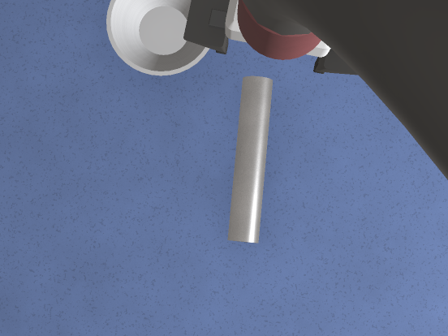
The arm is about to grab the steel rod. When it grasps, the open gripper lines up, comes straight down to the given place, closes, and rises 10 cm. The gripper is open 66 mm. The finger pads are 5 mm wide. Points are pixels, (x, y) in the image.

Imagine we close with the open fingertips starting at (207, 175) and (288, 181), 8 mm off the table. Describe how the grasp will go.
It's held firmly, and lifts cleanly.
